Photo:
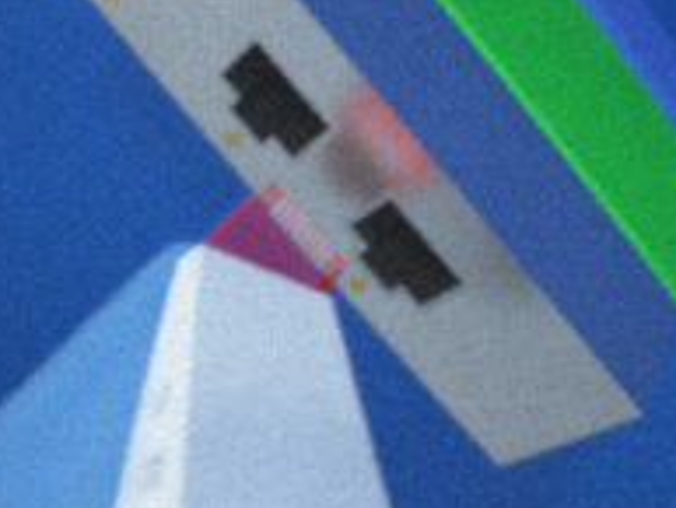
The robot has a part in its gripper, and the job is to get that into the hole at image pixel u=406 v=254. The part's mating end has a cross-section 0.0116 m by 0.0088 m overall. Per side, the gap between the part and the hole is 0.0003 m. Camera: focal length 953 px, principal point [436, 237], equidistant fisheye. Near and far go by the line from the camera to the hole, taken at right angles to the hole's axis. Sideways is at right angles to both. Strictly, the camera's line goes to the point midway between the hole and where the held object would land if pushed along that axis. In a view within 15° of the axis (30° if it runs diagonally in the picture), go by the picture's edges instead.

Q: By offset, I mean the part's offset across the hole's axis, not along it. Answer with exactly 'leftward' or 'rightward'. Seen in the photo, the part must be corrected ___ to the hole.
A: rightward
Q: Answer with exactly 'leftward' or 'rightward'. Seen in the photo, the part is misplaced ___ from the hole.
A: leftward
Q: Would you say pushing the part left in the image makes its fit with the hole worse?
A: Yes
